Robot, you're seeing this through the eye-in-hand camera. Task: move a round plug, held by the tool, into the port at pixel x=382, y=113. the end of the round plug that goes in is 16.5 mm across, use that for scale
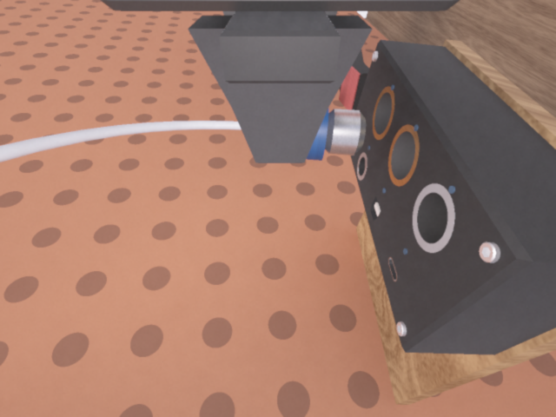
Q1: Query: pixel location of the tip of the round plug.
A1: (361, 133)

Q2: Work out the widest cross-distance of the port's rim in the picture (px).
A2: 43 px

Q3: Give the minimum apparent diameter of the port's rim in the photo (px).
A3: 15 px

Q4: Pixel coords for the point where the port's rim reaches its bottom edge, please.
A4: (378, 134)

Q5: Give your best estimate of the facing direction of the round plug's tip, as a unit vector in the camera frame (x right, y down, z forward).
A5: [1.00, 0.08, -0.05]

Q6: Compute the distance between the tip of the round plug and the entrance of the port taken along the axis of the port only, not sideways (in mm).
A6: 13 mm

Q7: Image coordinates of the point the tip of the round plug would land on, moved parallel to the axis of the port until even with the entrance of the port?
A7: (394, 136)

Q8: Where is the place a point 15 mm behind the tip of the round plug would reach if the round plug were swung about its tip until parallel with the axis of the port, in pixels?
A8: (322, 130)

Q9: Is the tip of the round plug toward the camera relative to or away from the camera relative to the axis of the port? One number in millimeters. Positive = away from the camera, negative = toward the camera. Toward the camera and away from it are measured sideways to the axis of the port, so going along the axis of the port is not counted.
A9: -15

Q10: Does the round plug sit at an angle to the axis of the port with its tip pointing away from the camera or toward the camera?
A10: toward

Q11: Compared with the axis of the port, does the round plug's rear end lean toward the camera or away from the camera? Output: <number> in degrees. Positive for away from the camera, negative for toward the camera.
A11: 7

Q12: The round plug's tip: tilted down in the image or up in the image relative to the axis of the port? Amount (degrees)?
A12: up, 1 degree
